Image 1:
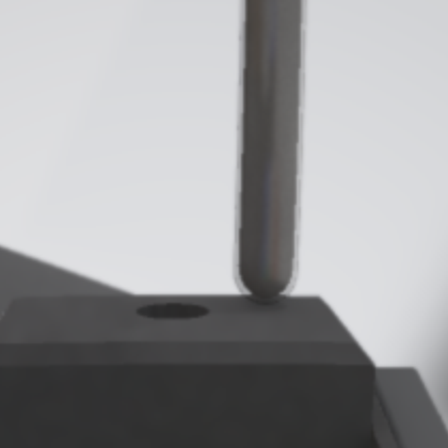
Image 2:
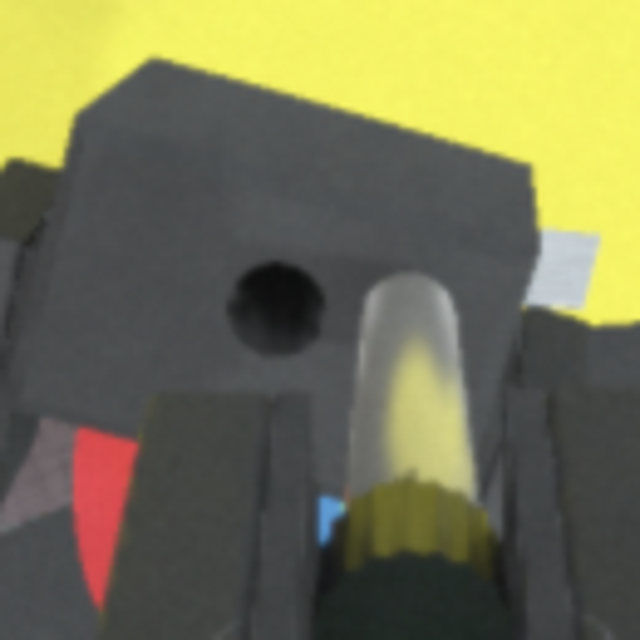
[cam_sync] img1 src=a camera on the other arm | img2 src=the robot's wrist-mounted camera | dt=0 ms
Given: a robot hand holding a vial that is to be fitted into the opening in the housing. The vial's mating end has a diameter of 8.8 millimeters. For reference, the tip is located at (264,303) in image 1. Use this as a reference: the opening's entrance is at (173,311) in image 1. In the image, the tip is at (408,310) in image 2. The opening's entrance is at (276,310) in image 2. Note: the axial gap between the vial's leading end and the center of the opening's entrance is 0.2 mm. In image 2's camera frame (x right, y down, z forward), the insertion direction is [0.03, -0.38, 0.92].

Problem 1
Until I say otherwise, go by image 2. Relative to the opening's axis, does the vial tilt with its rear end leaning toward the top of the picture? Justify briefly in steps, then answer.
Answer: Tip at (408,310)
50 mm back along its center line: (410,427)
If it were straight, that would be at (384,465)
The difference has a component of 37.2 px toward the top of the picture
At about 12.66 px/mm, that's 37.2 / 12.66 = 2.9 mm
Its rear end leans asin(2.9 / 50) = 3° that way, so its tip points toward the bottom of the picture
Answer: Yes
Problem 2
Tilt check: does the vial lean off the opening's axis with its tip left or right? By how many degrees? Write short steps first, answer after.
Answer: Tip at (408,310)
50 mm back along its center line: (410,427)
If it were straight, that would be at (384,465)
The difference has a component of 26.2 px right
At about 13.27 px/mm, that's 26.2 / 13.27 = 2.0 mm
Its rear end leans asin(2.0 / 50) = 2° that way, so its tip points left
Answer: 2° left
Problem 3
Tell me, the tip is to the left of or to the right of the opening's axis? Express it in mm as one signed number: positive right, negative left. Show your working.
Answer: Tip at (408,310), opening at (276,310)
Gap along the axis ≈ 0.2 mm
Pushed straight in, it lands at (408,309)
Its miss has a component of 132.3 px right
Scale that way ≈ 10.14 px/mm
Offset = 132.3 / 10.14 = 13.0 mm
Answer: 13.0
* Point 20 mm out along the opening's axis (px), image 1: (172,160)
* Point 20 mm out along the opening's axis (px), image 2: (254,362)
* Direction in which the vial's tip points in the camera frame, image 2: [-0.01, -0.33, 0.95]
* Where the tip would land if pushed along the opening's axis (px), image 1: (264,305)
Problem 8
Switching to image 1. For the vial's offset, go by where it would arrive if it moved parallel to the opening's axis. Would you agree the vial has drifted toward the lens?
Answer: No
